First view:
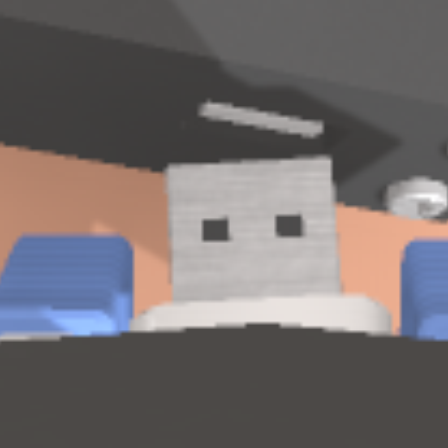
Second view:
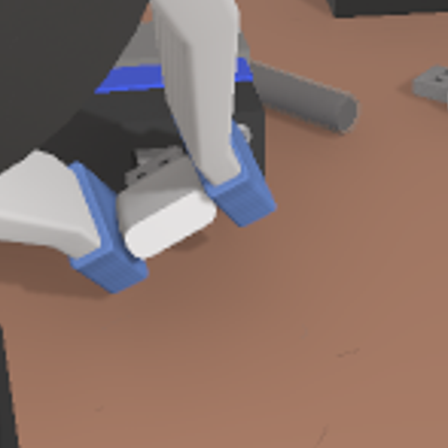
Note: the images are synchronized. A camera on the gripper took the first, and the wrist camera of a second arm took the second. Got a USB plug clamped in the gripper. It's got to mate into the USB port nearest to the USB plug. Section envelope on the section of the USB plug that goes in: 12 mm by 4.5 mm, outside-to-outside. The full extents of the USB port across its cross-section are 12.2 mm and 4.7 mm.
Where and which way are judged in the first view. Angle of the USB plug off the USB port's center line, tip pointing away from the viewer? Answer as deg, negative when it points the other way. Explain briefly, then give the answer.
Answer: If it were straight, the USB plug would be seen about 67° from end-on
It's seen about 60° from end-on
Its rear end leans 67 - 60 = 7° toward the viewer, so its tip points away from the viewer
So: +7
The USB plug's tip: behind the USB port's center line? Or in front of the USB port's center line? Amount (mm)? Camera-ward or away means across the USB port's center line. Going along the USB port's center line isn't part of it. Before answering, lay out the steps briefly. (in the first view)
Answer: The first view: tip at [248, 174], USB port at [267, 128]
The second view: tip at [156, 168], USB port at [161, 158]
Let g be the gap along the axis, d the offset away from the first view's camera, and s the offset to the right in the first view
s ≈ -1.5 mm
In the first view it looks 3.4 mm out along the axis: 0.91 g + 0.42 d = 3.4
In the second view it looks 1.7 mm out along the axis: 0.46 g + 0.85 d - 0.26 s = 1.7
Solving: g = 4.0 mm, d = -0.6 mm
So: 0.6 mm in front
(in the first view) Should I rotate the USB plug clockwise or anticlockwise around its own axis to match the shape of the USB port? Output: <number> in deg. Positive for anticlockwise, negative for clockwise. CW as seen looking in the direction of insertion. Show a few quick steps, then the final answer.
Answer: Across its tip, its midline runs from [166, 179] to [329, 170]
Matched to the USB port, that would run from [173, 160] to [320, 188]
So it's rolled about 26° anticlockwise
So: -26
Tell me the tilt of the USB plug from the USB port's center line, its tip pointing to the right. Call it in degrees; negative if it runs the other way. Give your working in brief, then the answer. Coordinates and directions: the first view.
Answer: Tip at [248, 174]
10 mm back along its center line: [256, 296]
If it were straight, that would be at [250, 302]
The difference has a component of 6.5 px to the right
At about 13.97 px/mm, that's 6.5 / 13.97 = 0.5 mm
Its rear end leans asin(0.5 / 10) = 3° that way, so its tip points to the left
So: -3
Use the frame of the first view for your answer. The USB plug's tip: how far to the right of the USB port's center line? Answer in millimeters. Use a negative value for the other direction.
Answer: -1.5
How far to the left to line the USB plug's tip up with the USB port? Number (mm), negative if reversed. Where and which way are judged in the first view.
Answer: -1.5
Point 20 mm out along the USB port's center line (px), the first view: [271, 384]
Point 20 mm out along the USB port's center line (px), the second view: [172, 203]
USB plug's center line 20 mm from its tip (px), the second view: [165, 203]
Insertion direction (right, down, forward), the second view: [-0.20, -0.37, 0.91]
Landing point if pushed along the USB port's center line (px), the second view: [154, 159]
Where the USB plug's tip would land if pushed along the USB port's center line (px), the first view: [247, 125]
